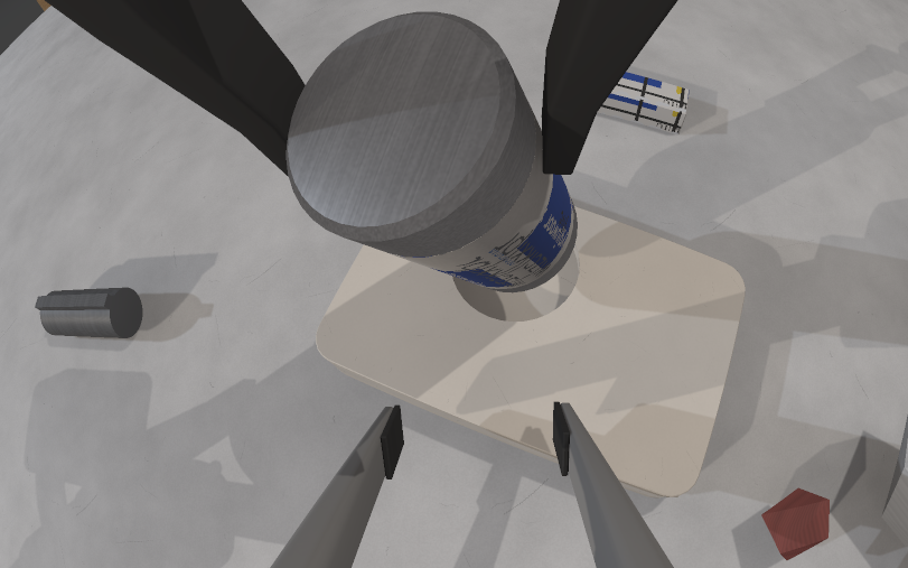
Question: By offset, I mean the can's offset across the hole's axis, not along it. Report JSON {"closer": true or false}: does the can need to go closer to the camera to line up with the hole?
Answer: {"closer": false}
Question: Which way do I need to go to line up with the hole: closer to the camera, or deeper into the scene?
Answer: Deeper into the scene.
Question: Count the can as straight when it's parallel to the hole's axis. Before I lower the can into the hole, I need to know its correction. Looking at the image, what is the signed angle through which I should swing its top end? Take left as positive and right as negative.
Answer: -13°
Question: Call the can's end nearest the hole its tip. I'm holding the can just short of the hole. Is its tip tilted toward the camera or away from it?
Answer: Away from the camera.
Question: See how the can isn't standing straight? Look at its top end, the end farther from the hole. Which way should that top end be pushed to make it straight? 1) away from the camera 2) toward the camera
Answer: 1
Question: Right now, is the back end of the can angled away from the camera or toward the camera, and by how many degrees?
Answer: Toward the camera, 19 degrees
